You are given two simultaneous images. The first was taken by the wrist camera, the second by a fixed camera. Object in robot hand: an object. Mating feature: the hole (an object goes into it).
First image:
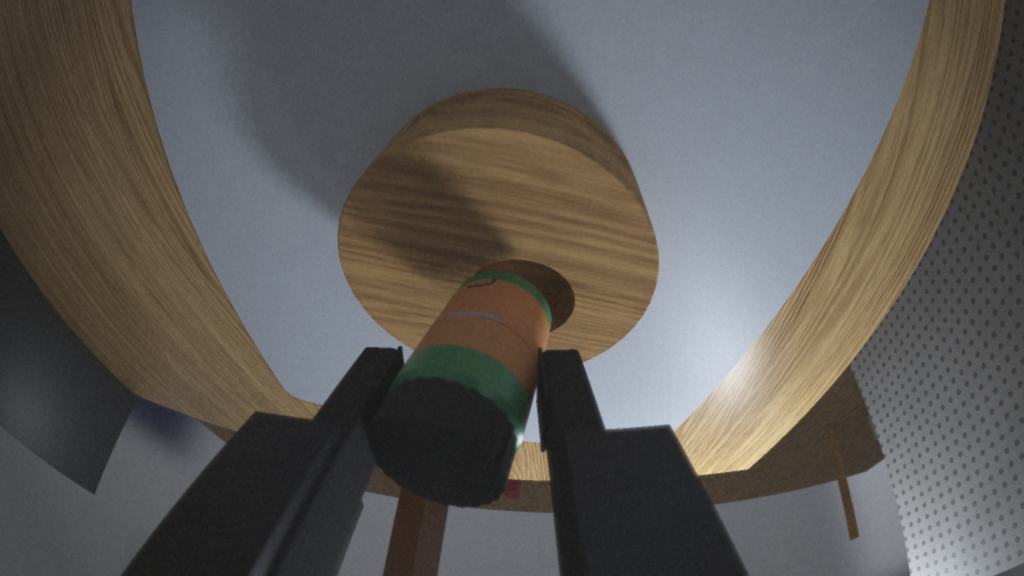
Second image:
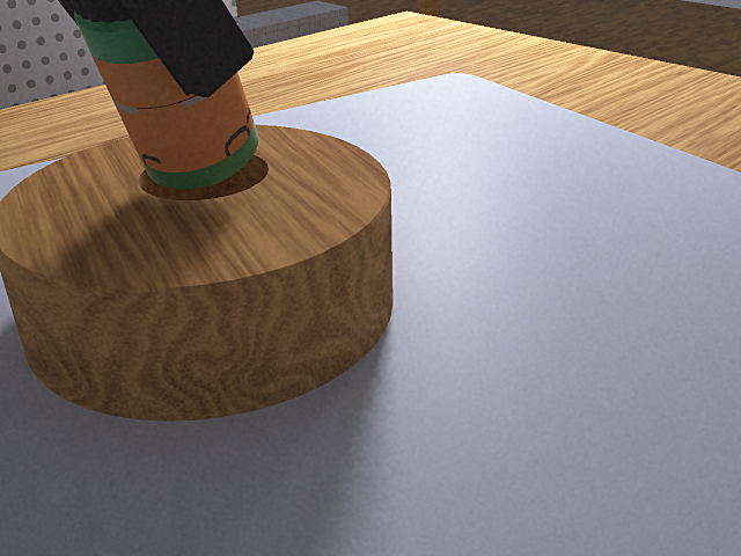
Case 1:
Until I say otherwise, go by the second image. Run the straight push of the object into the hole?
Not yet. Swing the object's rear end 11° right and 14° farther from the camera, pivoting on its leading end. Shift the object 6 mm farther from the camera. Then guide it straight in.
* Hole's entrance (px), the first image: (519, 302)
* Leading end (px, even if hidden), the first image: (502, 313)
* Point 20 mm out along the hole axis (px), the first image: (515, 345)
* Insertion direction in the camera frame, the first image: [0.09, -0.70, 0.71]
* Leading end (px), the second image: (204, 156)
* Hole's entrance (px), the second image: (204, 173)
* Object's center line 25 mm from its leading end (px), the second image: (176, 85)
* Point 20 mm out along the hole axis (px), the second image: (195, 111)
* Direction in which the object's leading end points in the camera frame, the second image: [0.17, 0.68, 0.71]
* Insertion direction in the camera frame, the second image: [0.03, 0.86, 0.50]
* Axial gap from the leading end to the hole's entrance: 8 mm
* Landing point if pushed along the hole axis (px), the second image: (207, 180)
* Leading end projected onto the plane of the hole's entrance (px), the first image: (504, 297)

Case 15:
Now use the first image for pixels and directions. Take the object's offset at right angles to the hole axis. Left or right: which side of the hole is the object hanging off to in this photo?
left

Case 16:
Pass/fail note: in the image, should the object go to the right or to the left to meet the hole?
To the right
